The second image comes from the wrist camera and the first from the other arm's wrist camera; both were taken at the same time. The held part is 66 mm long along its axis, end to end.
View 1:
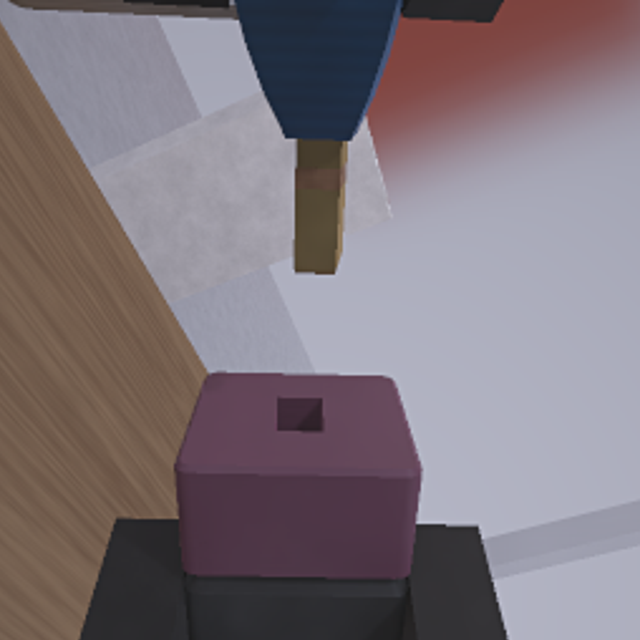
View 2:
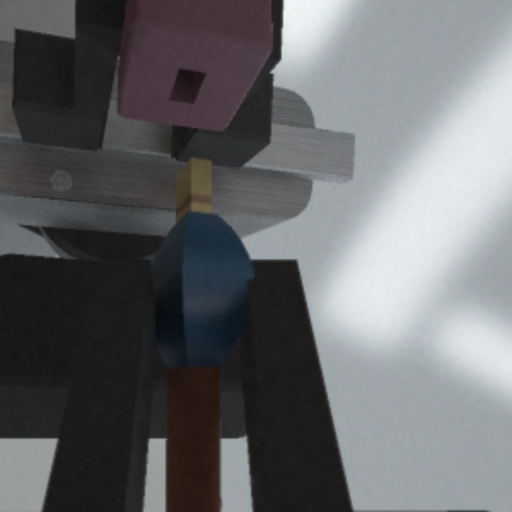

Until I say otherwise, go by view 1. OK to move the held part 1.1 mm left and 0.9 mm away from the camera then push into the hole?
Not yet. Roll the held part 6° counterclockwise, as seen from its tail end. Then make that move, and slide it straight in.
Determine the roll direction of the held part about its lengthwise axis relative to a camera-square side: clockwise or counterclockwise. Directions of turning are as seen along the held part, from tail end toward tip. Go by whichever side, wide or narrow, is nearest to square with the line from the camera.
Clockwise
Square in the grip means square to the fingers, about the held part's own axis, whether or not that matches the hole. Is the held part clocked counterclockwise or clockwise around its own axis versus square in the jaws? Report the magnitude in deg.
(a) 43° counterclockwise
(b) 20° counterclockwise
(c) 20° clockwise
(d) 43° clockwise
c
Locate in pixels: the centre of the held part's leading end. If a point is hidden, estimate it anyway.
(318, 264)
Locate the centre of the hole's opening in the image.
(299, 413)
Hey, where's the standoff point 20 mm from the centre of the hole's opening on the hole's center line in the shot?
(305, 87)
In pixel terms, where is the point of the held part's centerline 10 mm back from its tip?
(325, 78)
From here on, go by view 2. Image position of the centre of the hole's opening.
(186, 87)
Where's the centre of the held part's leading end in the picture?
(192, 168)
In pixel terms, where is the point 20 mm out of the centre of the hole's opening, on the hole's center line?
(185, 237)
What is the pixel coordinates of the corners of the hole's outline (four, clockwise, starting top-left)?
(179, 68), (206, 72), (193, 104), (168, 100)
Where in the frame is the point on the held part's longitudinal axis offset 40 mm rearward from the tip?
(192, 489)
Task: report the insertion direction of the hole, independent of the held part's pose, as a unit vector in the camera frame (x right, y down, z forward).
[0.00, -0.99, 0.13]
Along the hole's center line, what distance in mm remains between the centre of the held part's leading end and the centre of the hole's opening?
10.5 mm
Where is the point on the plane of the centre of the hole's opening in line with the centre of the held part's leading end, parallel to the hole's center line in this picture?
(193, 92)
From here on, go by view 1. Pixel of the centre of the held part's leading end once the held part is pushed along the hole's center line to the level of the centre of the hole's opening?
(314, 418)
